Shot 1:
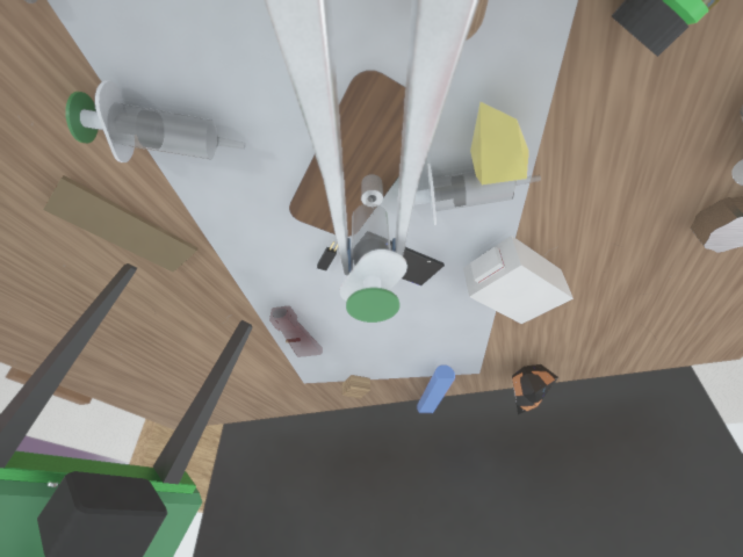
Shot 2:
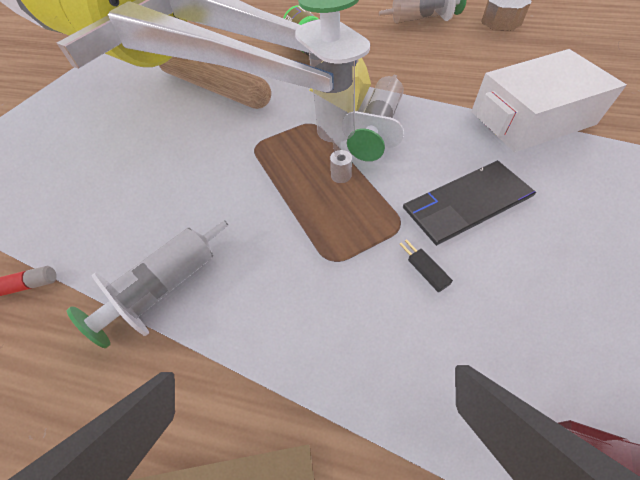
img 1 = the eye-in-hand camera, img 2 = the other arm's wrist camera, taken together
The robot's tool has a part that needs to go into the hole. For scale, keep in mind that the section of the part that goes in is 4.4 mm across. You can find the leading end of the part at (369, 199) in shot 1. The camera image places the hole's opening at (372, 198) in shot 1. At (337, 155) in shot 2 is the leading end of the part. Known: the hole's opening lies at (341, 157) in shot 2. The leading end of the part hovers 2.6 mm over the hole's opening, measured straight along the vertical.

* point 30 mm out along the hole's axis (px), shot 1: (372, 235)
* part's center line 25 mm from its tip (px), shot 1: (370, 228)
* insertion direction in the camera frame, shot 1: [-0.01, -0.79, 0.62]
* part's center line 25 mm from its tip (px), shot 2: (335, 115)
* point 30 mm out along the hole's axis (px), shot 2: (341, 111)
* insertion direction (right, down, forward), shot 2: [0.05, 0.55, 0.83]
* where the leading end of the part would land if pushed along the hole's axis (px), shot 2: (337, 158)
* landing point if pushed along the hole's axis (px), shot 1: (369, 196)

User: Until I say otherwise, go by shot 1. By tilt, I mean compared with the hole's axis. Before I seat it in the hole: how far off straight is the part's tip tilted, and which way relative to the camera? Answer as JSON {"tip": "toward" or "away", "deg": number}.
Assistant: {"tip": "away", "deg": 3}

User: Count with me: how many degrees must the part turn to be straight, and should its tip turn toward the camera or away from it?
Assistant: 3 degrees, toward the camera.

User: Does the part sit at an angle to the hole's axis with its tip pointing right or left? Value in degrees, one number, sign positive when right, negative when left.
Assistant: -1

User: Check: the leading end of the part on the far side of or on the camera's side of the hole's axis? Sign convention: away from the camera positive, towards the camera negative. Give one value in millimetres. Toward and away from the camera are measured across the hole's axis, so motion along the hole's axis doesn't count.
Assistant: -1.5

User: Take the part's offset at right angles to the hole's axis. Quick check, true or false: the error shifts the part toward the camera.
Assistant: True
